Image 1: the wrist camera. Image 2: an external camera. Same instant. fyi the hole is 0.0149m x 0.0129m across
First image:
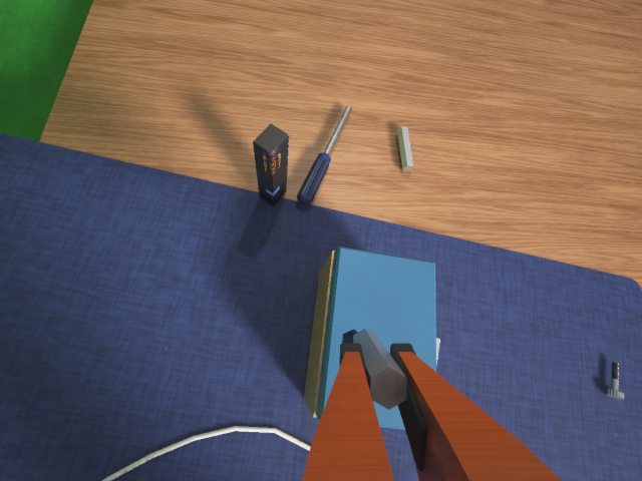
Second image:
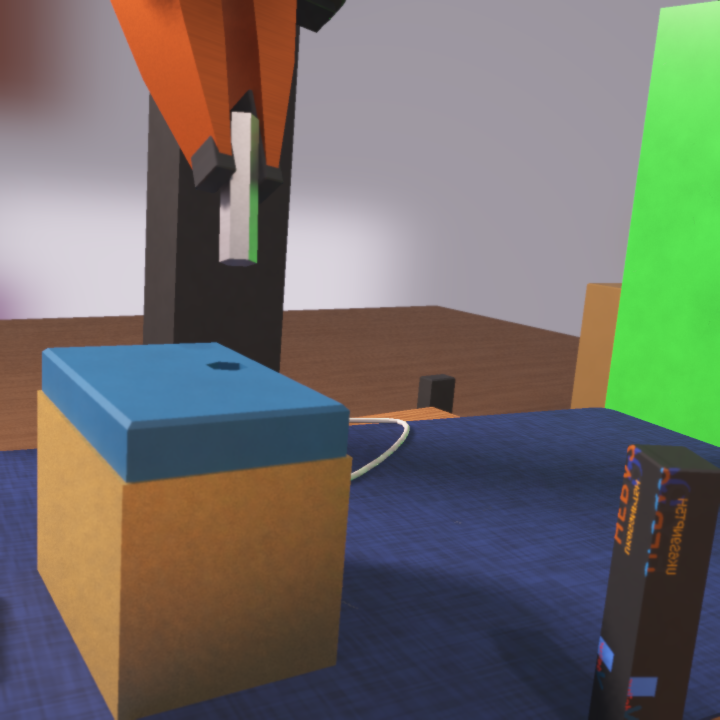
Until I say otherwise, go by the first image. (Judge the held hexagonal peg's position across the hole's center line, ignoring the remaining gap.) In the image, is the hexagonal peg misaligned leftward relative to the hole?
Yes
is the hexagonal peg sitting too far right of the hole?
no
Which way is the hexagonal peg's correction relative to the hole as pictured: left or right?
Right
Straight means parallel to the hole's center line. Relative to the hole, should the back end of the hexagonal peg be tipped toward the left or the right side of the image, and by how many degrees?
Toward the right side, 8 degrees
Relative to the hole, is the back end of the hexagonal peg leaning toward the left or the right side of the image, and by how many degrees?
Toward the left side, 8 degrees
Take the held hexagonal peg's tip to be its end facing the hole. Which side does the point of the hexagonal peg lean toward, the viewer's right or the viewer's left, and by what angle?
The viewer's right, 8°
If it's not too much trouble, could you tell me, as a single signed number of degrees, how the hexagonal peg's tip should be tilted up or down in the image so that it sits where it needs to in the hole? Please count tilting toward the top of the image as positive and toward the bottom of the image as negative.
-16°
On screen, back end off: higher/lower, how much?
Lower, 16°
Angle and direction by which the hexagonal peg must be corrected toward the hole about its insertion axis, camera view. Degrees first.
8° clockwise
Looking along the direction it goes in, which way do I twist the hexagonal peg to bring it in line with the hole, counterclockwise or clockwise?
Twist it 8° clockwise.
